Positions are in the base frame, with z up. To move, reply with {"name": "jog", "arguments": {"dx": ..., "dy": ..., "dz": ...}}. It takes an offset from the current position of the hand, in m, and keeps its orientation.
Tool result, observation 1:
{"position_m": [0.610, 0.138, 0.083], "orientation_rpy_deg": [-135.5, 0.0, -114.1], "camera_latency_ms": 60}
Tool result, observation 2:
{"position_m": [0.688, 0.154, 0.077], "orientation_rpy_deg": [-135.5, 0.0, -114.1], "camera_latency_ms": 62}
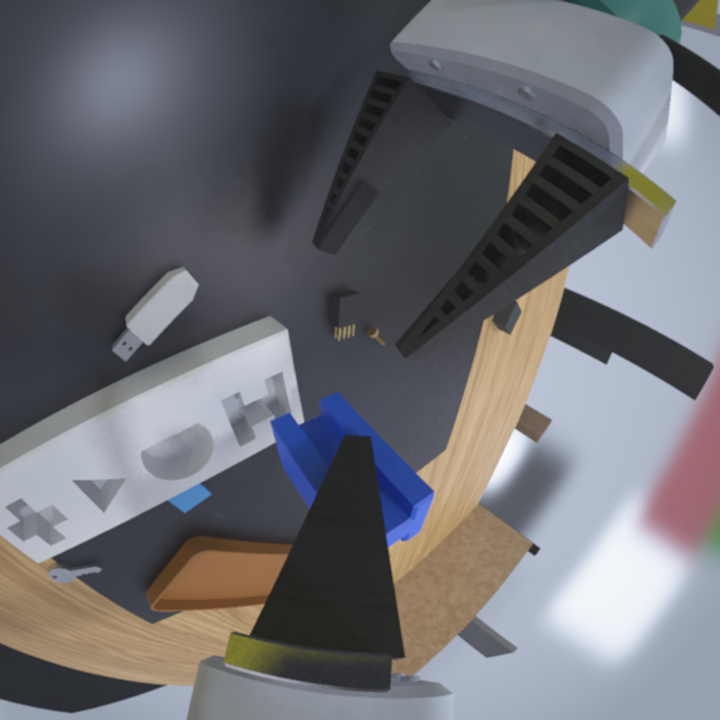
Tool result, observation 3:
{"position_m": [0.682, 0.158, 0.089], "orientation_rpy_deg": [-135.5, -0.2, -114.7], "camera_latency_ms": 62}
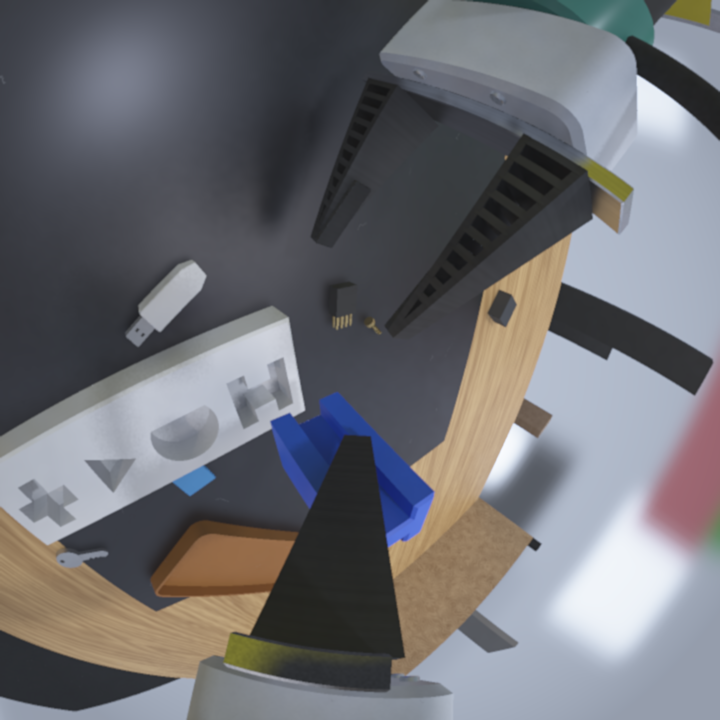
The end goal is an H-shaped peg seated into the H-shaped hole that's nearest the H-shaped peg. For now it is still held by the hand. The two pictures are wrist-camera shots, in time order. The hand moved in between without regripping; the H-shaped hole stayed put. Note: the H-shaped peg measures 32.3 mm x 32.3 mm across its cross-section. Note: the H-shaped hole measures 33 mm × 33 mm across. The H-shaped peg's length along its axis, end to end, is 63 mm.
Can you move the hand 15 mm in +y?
{"name": "jog", "arguments": {"dx": 0.000, "dy": 0.015, "dz": 0.000}}

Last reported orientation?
[-135.5, -0.2, -114.7]
